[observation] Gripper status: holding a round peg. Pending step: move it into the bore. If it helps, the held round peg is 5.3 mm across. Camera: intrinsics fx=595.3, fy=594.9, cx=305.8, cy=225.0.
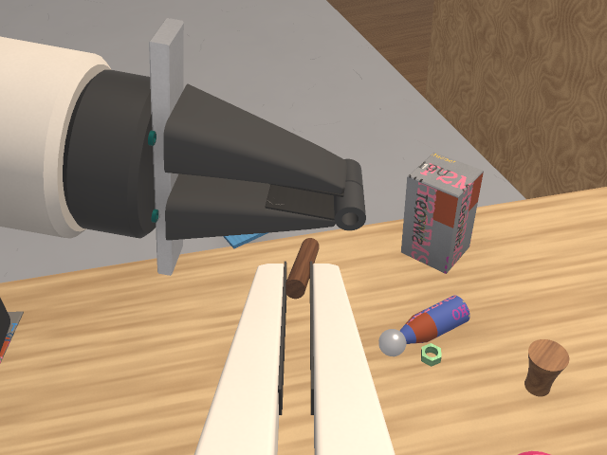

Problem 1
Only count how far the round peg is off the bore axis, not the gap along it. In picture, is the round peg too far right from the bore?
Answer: No
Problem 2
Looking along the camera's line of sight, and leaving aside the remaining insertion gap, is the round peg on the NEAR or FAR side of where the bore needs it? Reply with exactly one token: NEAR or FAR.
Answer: NEAR
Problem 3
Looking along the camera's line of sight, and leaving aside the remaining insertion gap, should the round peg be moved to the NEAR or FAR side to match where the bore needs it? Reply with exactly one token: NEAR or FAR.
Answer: FAR
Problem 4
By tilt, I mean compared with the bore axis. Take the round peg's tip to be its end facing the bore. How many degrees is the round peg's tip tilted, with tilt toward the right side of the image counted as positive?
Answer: 6°
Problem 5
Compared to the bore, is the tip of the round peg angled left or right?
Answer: Right.
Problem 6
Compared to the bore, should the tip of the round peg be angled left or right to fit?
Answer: Left.
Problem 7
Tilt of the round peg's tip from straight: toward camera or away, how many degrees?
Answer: Away, 23°
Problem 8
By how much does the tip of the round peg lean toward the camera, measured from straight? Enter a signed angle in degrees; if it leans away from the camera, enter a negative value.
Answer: -23°
